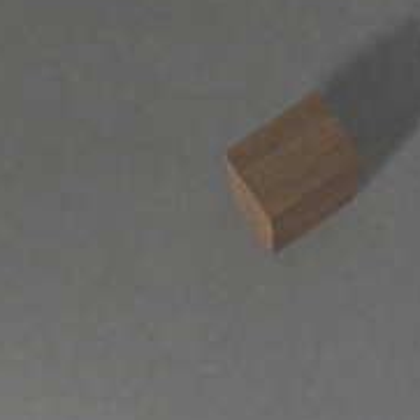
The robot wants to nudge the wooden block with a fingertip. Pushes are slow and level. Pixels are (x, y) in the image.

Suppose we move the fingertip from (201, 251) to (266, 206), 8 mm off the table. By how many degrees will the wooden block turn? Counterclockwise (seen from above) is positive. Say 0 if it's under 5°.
0
